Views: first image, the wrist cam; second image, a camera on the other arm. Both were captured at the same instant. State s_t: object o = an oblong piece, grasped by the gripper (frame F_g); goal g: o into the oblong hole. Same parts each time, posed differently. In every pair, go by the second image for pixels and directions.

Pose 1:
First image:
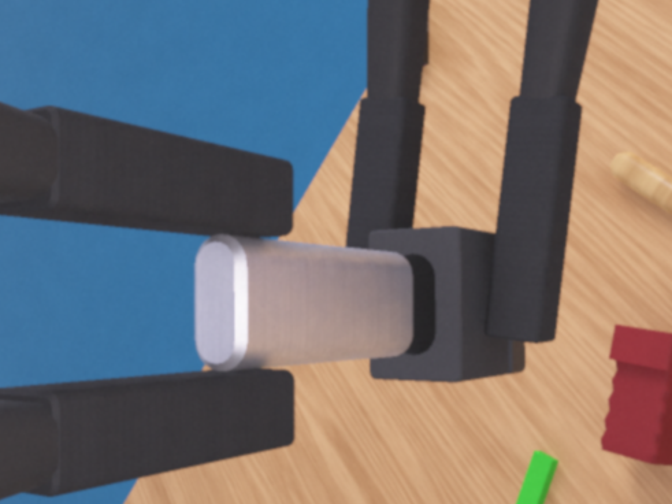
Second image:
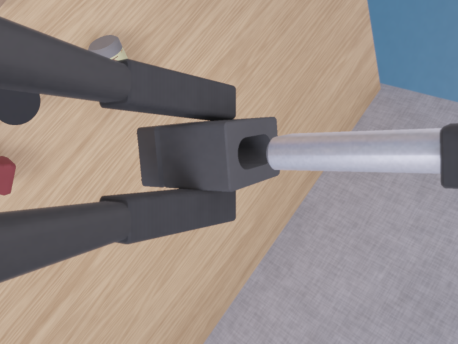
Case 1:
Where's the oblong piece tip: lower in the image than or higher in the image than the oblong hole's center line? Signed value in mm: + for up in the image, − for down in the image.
0.0

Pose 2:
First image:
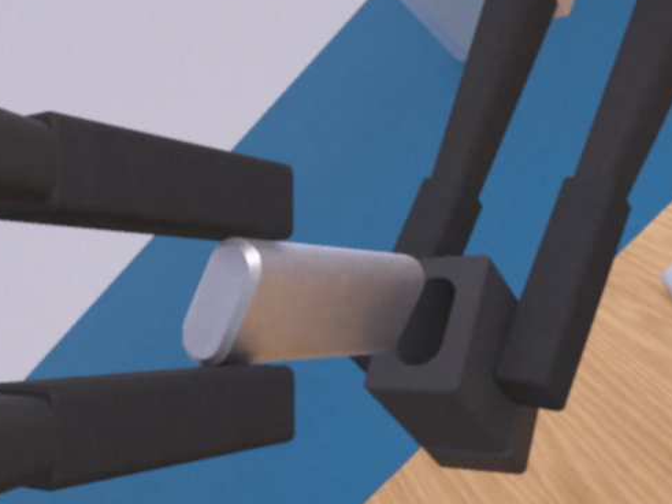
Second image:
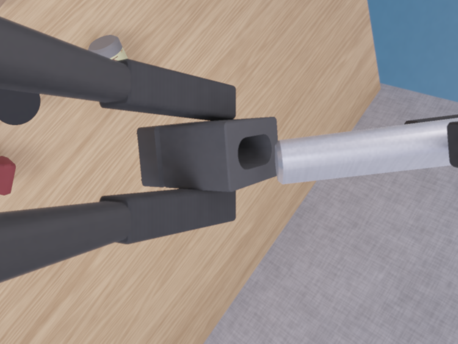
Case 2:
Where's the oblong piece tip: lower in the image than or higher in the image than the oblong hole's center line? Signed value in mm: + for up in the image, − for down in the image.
-3.1

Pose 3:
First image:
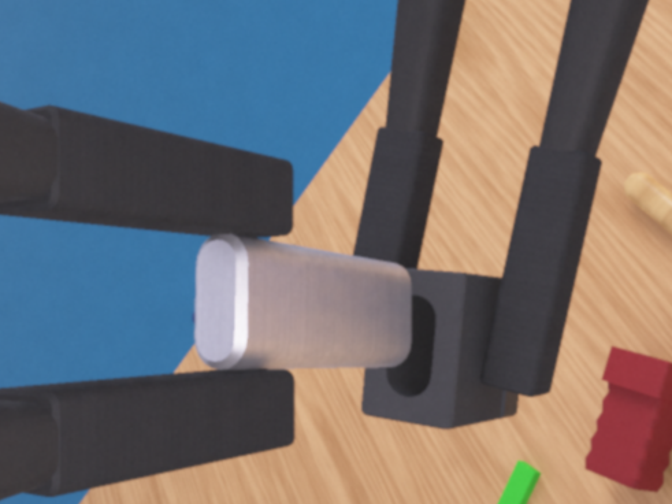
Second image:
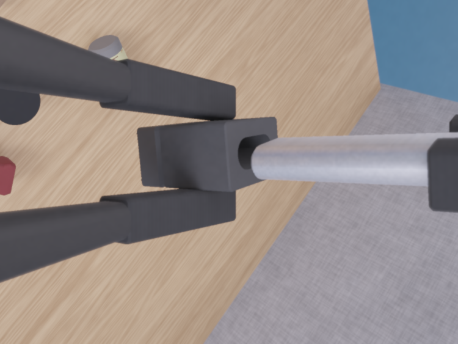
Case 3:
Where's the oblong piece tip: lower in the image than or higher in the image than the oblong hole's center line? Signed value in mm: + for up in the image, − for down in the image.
-1.6
